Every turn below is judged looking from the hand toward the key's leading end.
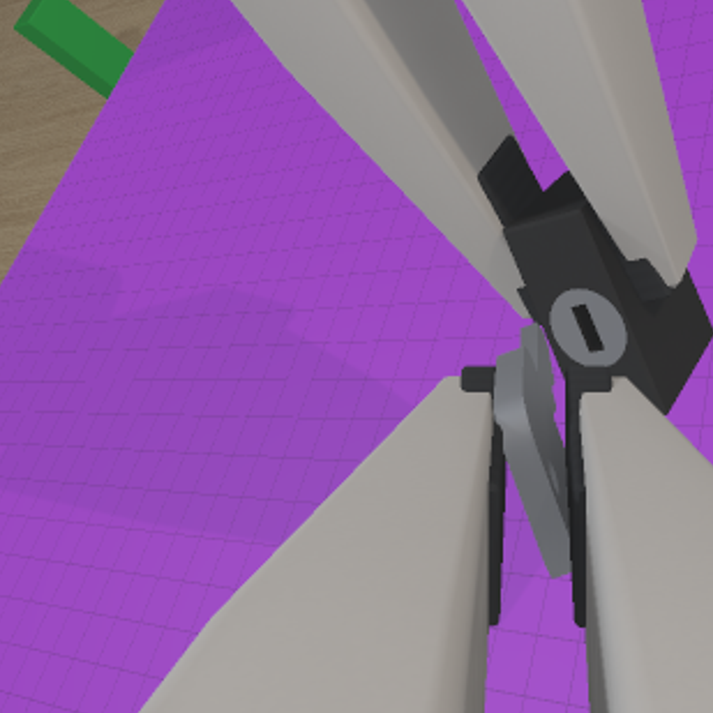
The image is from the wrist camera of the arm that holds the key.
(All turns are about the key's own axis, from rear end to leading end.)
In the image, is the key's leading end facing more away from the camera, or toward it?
Away
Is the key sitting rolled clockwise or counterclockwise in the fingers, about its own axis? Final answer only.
Counterclockwise
